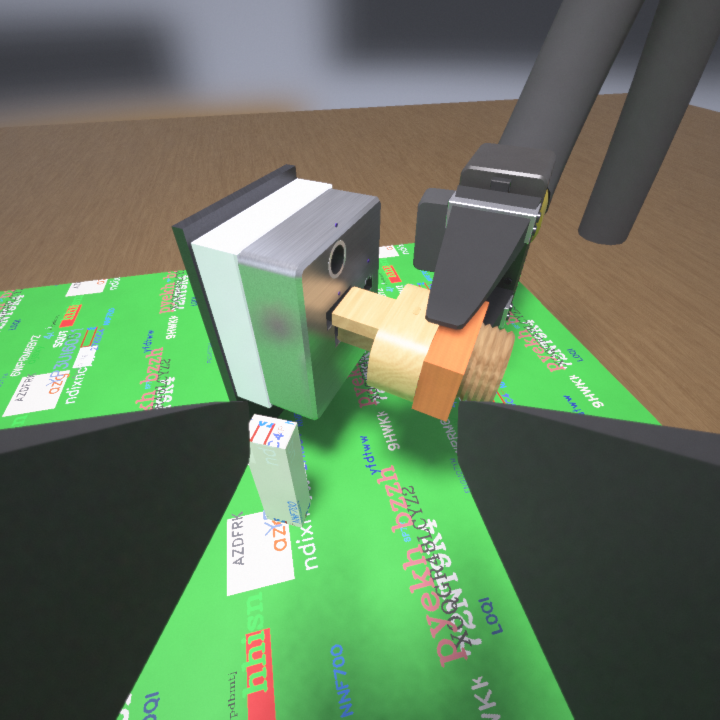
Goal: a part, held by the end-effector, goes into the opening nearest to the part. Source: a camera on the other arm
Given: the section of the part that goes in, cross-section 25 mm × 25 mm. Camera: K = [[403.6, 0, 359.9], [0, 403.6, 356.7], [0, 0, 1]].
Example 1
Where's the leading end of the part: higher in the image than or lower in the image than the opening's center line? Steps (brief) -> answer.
Tip at (341, 317), opening at (340, 320)
Gap along the axis ≈ 1.2 mm
Pushed straight in, it lands at (339, 317)
Its miss has a component of 3.1 px up in the image
Scale that way ≈ 1.86 px/mm
Offset = 3.1 / 1.86 = 1.7 mm
Final answer: higher
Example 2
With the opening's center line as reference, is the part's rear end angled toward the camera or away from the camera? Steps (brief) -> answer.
If it were straight, the part would be seen about 68° from end-on
It's seen about 72° from end-on
Its rear end leans 72 - 68 = 4° away from the camera, so its tip points toward the camera
Final answer: away
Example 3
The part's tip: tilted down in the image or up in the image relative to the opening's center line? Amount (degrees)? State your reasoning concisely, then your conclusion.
Tip at (341, 317)
50 mm back along its center line: (431, 347)
If it were straight, that would be at (431, 343)
The difference has a component of 4.7 px down in the image
At about 2.0 px/mm, that's 4.7 / 2.0 = 2.4 mm
Its rear end leans asin(2.4 / 50) = 3° that way, so its tip points up in the image
Final answer: up, 3°
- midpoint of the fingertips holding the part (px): (437, 357)
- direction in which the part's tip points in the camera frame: [-0.91, -0.33, 0.24]
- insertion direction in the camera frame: [-0.91, -0.28, 0.31]
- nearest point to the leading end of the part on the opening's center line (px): (342, 320)
